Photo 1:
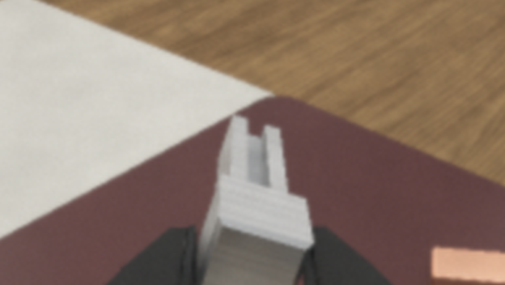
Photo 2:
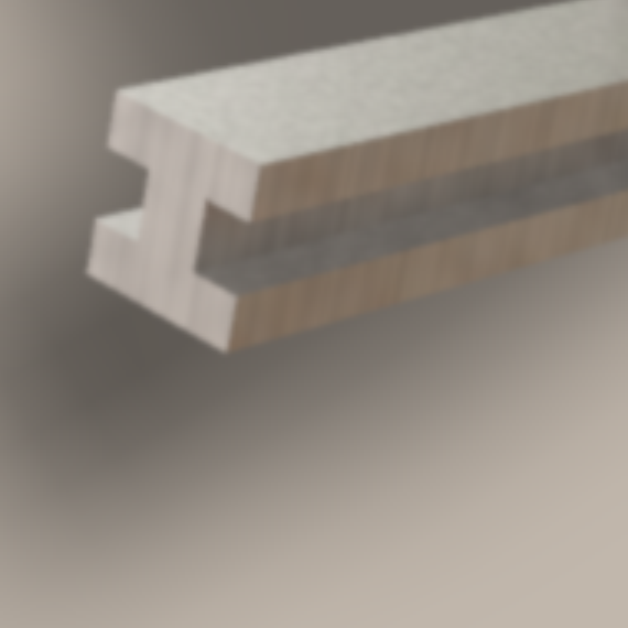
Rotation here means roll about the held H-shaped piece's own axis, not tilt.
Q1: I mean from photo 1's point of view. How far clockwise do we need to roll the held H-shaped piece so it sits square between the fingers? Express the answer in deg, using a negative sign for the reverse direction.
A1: -18
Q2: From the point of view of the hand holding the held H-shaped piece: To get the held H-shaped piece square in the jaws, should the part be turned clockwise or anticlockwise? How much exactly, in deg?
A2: Anticlockwise, 18°
